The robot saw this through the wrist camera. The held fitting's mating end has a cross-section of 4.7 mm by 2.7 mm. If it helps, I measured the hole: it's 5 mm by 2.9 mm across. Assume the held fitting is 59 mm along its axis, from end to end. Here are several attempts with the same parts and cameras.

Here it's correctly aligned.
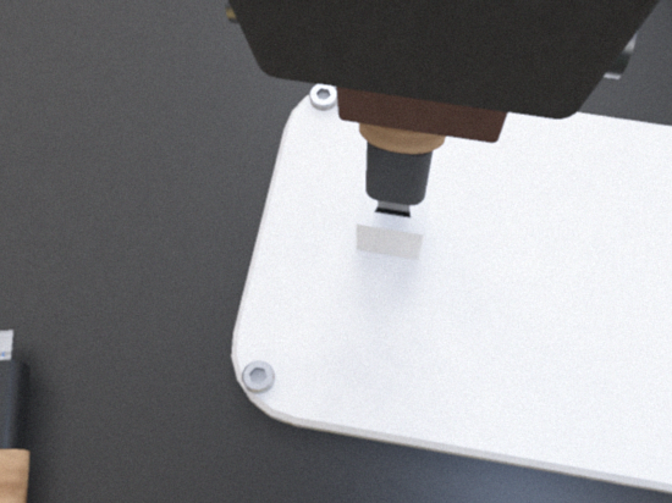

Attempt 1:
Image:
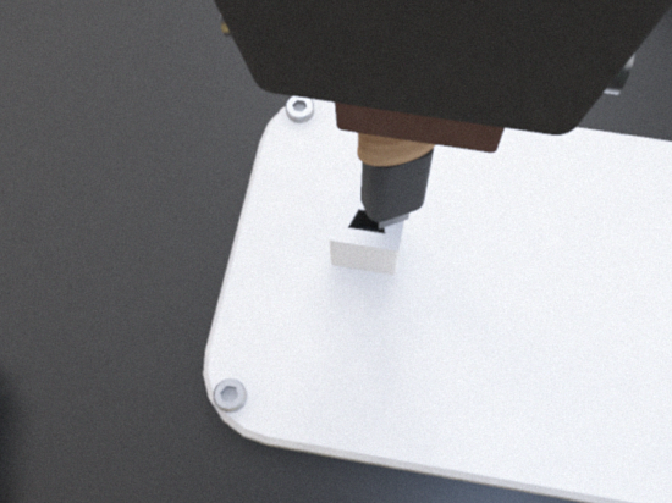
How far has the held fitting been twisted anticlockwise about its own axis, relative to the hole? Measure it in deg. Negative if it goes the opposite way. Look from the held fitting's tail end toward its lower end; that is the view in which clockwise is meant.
32
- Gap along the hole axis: 0 mm
